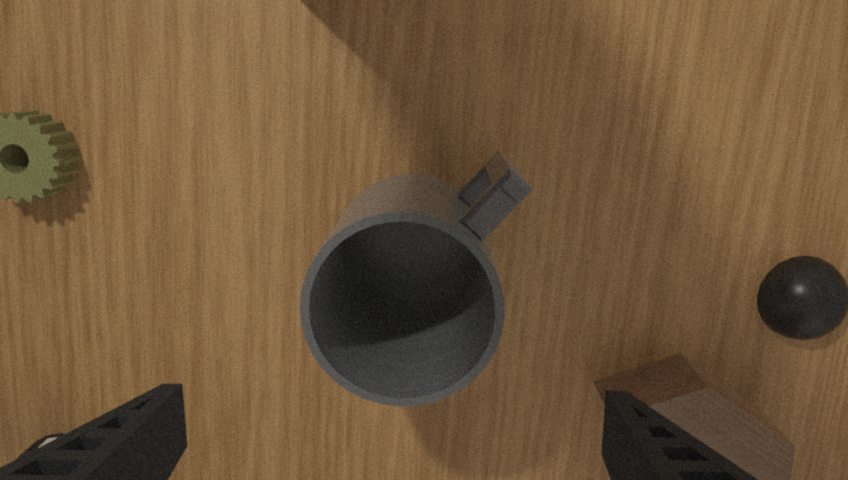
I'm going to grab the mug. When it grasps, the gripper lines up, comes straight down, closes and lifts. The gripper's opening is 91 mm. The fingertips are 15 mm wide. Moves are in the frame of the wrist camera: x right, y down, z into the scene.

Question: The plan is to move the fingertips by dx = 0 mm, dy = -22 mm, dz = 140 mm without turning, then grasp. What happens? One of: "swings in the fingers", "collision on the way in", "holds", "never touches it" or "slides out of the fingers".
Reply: holds
